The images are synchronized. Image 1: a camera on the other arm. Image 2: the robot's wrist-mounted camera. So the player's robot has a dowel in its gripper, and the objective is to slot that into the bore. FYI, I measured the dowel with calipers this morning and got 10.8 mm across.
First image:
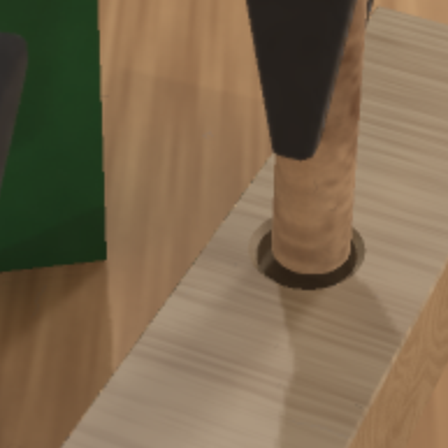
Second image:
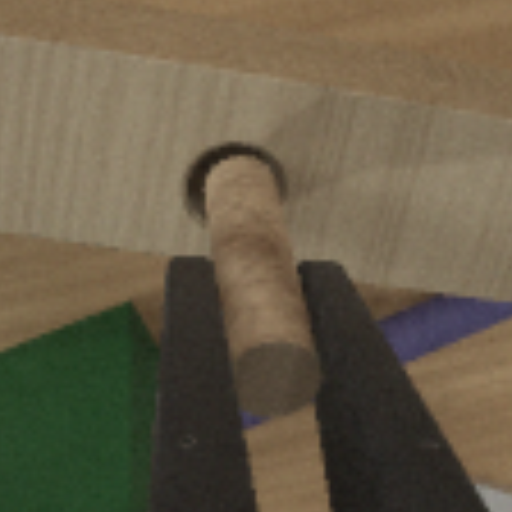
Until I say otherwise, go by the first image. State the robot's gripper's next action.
It's lined up and straight, so slide it straight in.
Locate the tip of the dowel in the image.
(311, 247)
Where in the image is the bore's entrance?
(306, 248)
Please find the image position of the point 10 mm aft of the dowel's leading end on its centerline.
(313, 191)
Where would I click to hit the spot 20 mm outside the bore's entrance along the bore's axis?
(312, 135)
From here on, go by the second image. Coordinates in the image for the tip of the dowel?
(240, 189)
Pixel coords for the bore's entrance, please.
(234, 189)
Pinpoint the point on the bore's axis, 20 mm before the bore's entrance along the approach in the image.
(245, 256)
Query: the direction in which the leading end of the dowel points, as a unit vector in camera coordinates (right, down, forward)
[-0.04, -0.47, 0.88]
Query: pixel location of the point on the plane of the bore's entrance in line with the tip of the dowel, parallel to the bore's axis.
(239, 185)
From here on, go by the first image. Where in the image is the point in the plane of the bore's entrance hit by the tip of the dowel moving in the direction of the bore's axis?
(310, 253)
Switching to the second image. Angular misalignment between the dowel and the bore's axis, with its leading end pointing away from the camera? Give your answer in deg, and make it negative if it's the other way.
0
